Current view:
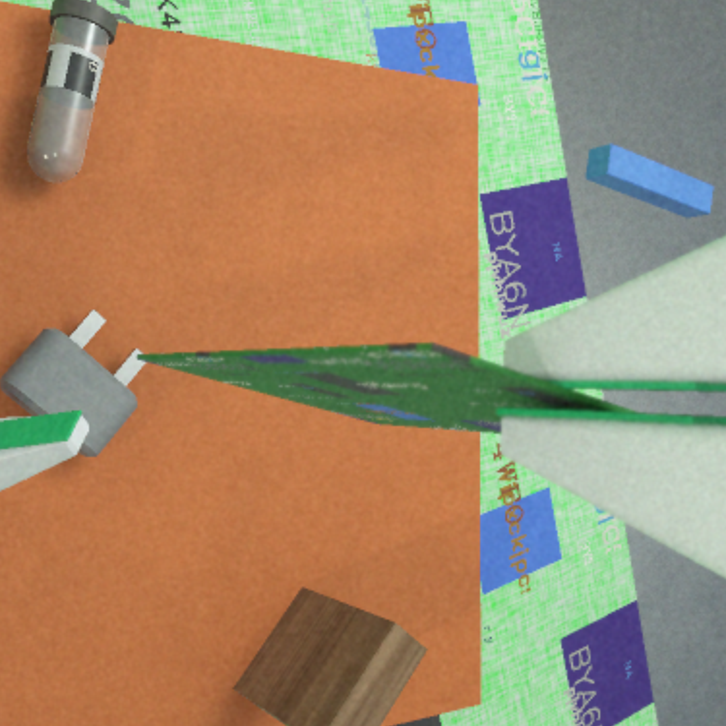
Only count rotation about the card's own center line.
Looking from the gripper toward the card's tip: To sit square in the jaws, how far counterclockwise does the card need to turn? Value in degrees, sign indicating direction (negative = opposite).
+12.0
